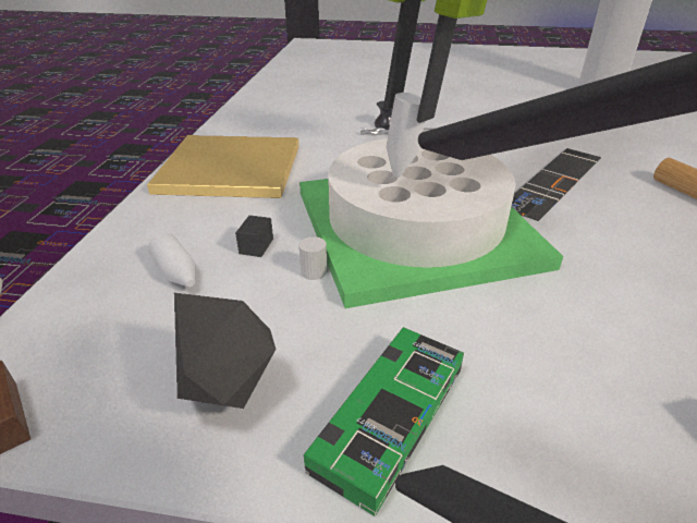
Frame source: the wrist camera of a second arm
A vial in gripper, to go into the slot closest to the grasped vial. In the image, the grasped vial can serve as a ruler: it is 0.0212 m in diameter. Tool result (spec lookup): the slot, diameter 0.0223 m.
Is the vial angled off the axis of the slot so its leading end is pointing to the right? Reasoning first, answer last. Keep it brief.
Leading end at (396, 175)
50 mm back along its center line: (411, 101)
If it were straight, that would be at (401, 101)
The difference has a component of 10.4 px to the right
At about 1.64 px/mm, that's 10.4 / 1.64 = 6.3 mm
Its top leans asin(6.3 / 50) = 7° that way, so its leading end points to the left
Answer: No

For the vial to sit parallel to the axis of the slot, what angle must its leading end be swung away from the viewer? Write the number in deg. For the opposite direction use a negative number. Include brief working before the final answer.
Leading end at (396, 175)
50 mm back along its center line: (411, 101)
If it were straight, that would be at (401, 101)
The difference has a component of 0.6 px away from the viewer
At about 0.55 px/mm, that's 0.6 / 0.55 = 1.1 mm
Its top leans asin(1.1 / 50) = 1° that way, so its leading end points toward the viewer
Answer: 1

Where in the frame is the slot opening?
(394, 194)

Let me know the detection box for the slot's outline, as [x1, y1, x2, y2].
[378, 186, 410, 202]

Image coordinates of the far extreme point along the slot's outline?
(394, 186)

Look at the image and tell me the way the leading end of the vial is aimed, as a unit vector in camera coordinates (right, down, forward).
[-0.13, 0.80, 0.58]

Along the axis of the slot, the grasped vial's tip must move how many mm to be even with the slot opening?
12.9 mm

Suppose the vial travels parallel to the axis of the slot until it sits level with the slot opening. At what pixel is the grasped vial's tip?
(395, 192)
